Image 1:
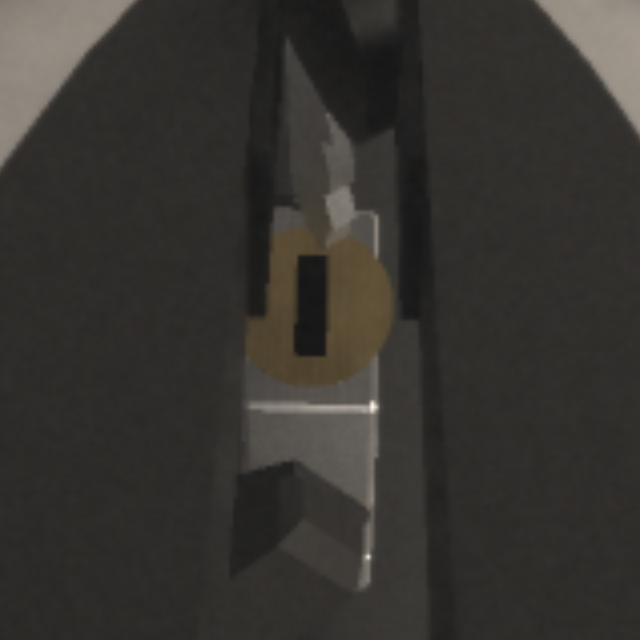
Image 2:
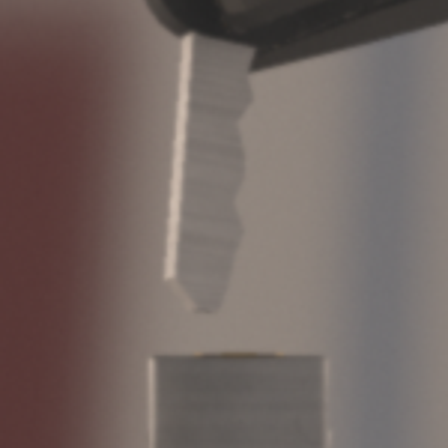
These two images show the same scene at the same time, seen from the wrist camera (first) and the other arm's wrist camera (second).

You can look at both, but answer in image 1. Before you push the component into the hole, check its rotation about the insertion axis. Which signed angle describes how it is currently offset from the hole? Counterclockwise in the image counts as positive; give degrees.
+29°
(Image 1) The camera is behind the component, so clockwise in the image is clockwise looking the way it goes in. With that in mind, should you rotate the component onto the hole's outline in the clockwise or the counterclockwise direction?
Rotate it in the clockwise direction.
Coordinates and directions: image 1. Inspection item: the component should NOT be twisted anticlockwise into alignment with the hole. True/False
True
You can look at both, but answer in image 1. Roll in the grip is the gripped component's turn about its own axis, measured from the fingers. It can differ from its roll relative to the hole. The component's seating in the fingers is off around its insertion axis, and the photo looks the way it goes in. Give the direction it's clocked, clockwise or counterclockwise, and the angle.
counterclockwise, 29°
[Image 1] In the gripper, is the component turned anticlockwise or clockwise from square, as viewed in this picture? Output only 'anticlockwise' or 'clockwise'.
anticlockwise
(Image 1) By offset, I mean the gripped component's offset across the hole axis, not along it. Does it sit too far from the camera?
Yes.
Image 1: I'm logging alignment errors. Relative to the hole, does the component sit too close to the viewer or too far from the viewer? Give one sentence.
It sits too far from the viewer.
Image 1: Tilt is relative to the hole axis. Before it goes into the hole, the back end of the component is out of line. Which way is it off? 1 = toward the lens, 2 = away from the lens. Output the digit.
1
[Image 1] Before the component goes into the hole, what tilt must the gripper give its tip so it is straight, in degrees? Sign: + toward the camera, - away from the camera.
+3°
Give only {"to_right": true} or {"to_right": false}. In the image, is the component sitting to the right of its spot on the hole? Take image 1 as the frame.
{"to_right": true}
